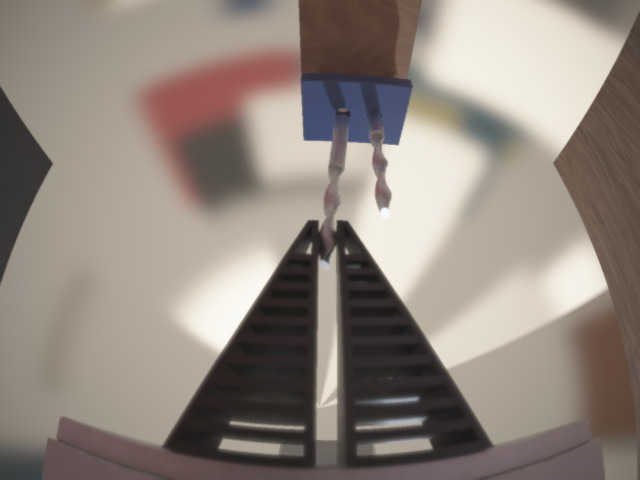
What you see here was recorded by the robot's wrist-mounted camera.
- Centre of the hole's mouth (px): (343, 114)
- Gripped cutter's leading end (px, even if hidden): (342, 119)
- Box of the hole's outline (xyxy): [335, 108, 350, 120]
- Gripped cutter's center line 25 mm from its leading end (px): (337, 160)
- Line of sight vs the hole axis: 36°
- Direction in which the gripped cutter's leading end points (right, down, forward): [0.12, -0.85, 0.52]
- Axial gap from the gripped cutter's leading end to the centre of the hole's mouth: 2.4 mm
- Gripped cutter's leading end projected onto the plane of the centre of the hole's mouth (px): (342, 115)
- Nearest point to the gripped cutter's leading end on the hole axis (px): (343, 117)
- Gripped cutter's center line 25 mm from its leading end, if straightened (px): (342, 161)

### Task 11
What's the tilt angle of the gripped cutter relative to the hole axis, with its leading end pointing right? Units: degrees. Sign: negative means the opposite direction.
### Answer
+4

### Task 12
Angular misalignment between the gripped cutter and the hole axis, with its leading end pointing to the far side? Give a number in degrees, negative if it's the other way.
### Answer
+1

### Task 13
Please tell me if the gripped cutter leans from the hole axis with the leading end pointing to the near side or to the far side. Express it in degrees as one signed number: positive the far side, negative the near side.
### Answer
+1
